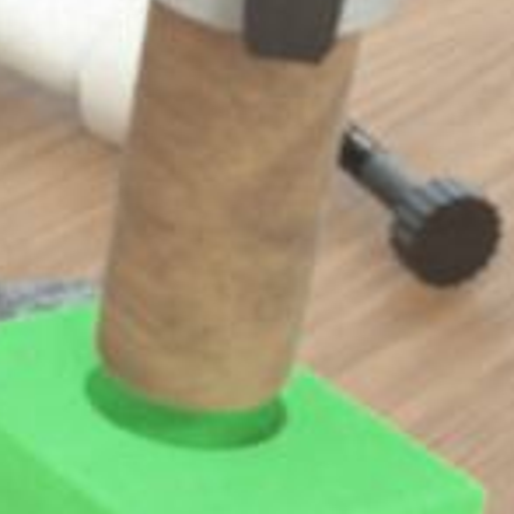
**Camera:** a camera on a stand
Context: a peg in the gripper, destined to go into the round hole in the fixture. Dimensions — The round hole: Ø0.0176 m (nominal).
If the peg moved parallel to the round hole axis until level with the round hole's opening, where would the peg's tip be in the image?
[184, 404]

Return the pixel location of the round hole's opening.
[185, 400]

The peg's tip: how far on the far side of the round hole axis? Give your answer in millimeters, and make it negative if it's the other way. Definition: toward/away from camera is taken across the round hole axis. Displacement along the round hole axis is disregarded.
-0.9

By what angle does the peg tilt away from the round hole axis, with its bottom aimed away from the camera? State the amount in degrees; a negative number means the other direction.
7.9

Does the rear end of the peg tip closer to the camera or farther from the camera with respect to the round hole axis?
closer

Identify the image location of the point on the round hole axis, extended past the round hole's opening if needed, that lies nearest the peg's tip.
[194, 345]

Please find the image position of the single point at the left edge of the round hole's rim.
[83, 382]

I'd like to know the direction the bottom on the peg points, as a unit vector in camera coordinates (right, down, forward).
[-0.09, 0.83, 0.56]

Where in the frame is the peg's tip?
[193, 350]

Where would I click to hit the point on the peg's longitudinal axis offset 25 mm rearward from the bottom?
[239, 97]

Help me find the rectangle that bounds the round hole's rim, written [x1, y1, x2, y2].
[82, 351, 288, 451]
